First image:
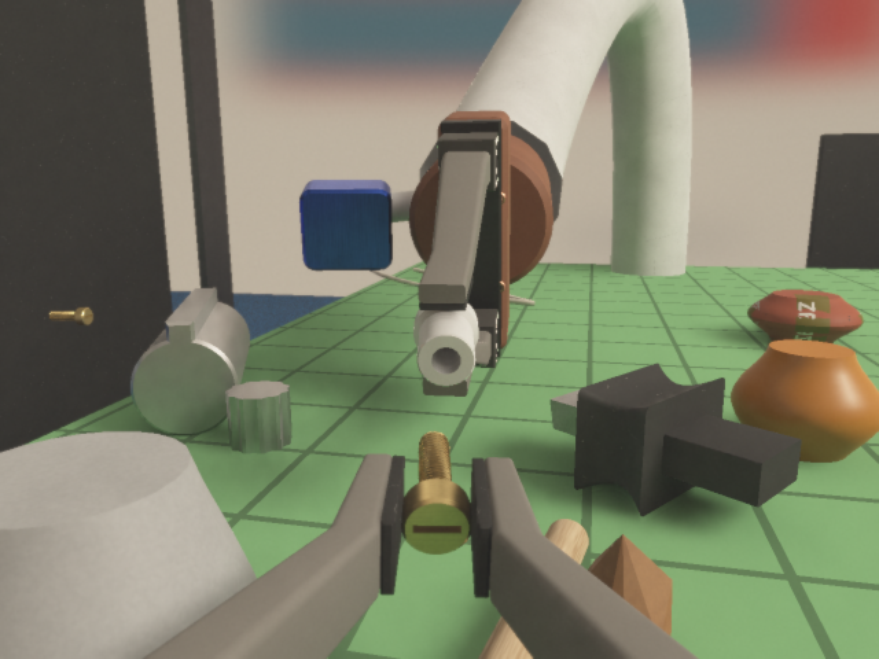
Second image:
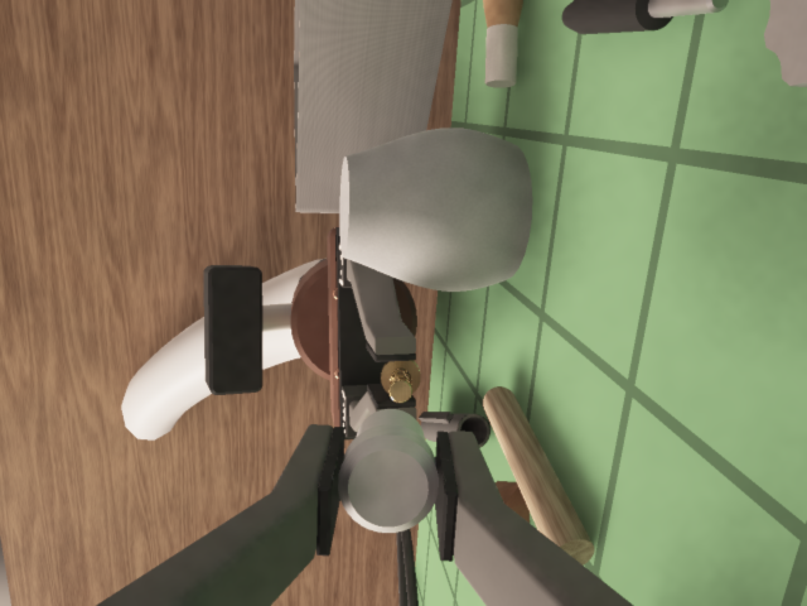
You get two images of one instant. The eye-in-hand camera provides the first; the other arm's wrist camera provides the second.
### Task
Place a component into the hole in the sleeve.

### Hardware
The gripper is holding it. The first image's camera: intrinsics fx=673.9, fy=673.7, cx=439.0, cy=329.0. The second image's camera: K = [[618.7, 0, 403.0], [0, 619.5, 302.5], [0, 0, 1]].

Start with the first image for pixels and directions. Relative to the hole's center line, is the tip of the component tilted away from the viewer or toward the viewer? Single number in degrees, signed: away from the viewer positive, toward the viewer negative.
-0.4
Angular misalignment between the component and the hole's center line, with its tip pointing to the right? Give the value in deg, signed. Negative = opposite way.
-2.0
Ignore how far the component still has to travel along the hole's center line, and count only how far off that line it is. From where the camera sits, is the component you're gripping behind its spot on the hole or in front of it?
Behind
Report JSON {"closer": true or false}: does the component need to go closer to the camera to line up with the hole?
{"closer": true}
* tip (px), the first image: (433, 443)
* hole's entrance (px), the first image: (446, 360)
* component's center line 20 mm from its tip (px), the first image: (436, 510)
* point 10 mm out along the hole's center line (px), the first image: (446, 380)
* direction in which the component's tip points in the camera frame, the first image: [-0.03, -0.39, 0.92]
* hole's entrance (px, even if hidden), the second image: (390, 441)
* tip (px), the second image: (400, 391)
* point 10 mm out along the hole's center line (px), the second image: (391, 427)
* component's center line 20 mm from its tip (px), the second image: (400, 377)
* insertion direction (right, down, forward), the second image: [0.01, 0.10, -1.00]
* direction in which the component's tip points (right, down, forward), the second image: [0.00, 0.06, -1.00]
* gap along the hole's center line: 33 mm
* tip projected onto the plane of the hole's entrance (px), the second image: (400, 430)
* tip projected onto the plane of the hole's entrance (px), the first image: (436, 368)
